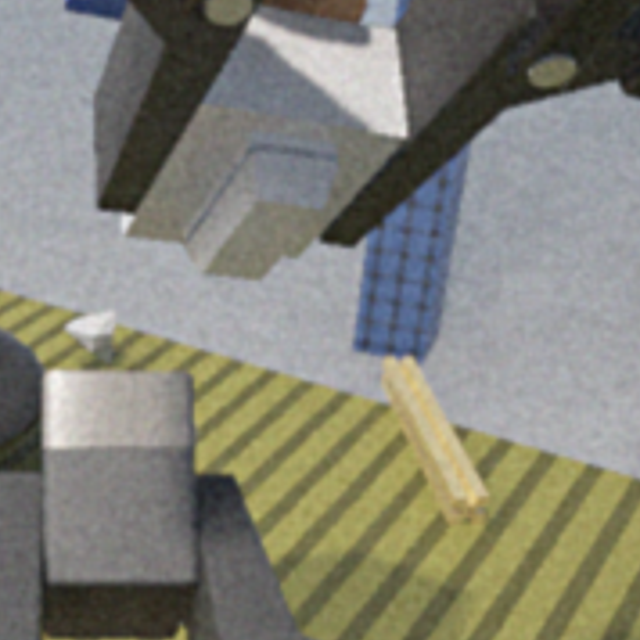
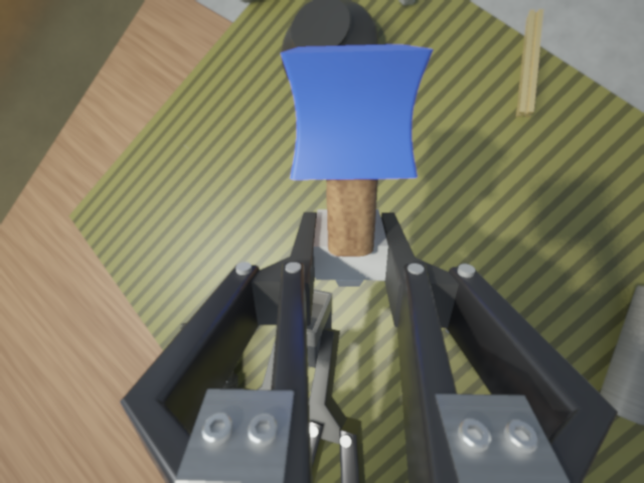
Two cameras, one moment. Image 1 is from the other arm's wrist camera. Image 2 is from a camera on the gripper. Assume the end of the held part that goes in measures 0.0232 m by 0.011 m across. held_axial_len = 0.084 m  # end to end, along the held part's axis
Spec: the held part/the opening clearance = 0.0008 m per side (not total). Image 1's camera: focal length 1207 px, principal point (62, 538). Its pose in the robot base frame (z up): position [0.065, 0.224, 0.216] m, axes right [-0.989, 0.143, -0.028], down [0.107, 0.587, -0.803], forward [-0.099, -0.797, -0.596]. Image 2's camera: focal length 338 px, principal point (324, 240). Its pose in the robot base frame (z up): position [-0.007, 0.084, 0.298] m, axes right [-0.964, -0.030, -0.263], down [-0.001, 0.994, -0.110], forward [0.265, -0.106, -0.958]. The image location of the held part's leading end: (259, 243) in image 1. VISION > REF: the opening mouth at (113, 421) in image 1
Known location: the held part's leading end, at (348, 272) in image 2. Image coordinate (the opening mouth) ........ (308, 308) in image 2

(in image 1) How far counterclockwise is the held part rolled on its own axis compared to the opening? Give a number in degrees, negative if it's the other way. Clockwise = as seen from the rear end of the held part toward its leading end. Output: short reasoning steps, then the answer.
Across its leading end, its midline runs from (227, 238) to (290, 247)
Matched to the opening, that would run from (224, 243) to (293, 242)
So it's rolled about 15° counterclockwise
=> 15
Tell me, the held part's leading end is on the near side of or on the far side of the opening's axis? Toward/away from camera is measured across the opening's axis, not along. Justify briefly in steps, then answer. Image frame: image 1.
Image 1: leading end at (259, 243), opening at (113, 421)
Image 2: leading end at (348, 272), opening at (308, 308)
Let g be the gap along the axis, d the offset away from image 1's camera, and s the offset to the right in image 1
s ≈ 18.7 mm
In image 1 it looks 22.4 mm out along the axis: 0.93 g - 0.38 d + 0.03 s = 22.4
In image 2 it looks 14.0 mm out along the axis: 0.73 g + 0.6 d - 0.31 s = 14.0
Solving: g = 24.7 mm, d = 3.0 mm
=> far side
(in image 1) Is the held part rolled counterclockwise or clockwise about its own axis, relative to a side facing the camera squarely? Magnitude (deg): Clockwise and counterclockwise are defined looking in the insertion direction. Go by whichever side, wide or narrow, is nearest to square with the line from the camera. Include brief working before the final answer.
Across its leading end, its midline runs from (227, 238) to (290, 247)
Square to the camera, that would run from (224, 246) to (293, 239)
So it's rolled about 26° counterclockwise
=> counterclockwise, 26°
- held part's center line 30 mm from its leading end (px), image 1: (244, 45)
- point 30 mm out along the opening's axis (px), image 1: (110, 204)
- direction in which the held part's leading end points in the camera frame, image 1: [0.02, 0.96, -0.29]
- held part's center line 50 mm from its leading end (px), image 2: (350, 159)
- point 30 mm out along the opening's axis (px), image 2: (306, 256)
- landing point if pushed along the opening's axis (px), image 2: (346, 315)
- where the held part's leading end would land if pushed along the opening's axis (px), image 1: (268, 423)
